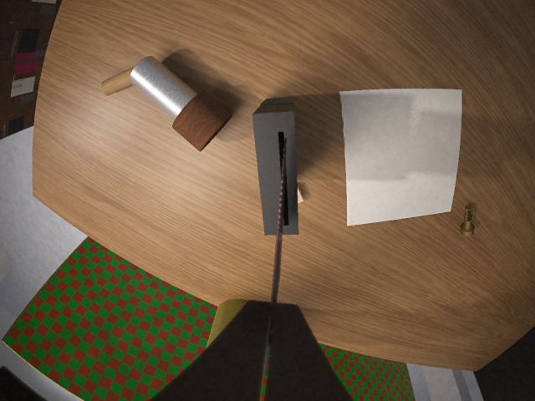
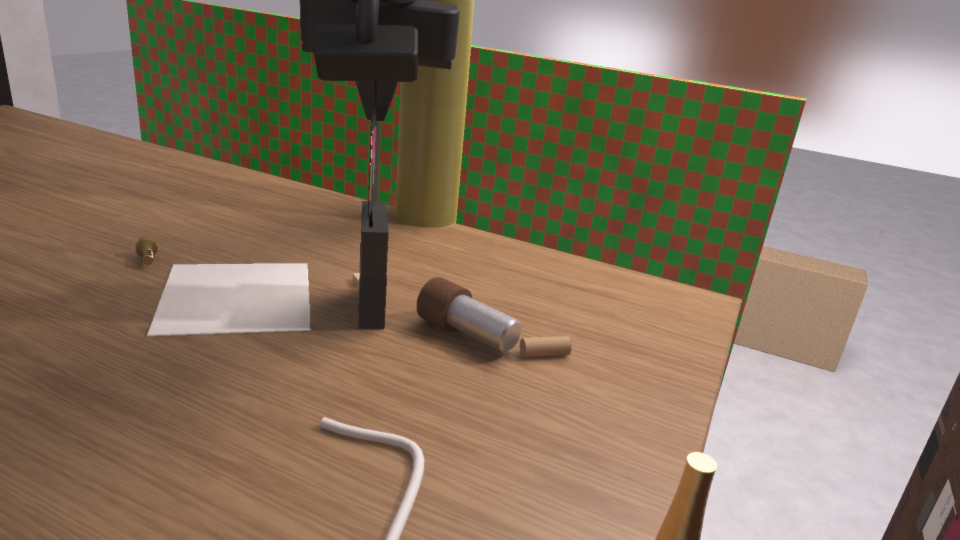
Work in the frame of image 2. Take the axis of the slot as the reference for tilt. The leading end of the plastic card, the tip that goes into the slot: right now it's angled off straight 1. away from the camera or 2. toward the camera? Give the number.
2
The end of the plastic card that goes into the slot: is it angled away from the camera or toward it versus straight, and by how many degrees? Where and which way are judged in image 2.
Toward the camera, 3°
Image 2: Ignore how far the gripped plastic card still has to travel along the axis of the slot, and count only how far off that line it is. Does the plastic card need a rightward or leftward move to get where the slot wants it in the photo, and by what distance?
Leftward, 1 mm
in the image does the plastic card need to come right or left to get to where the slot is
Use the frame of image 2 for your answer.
left
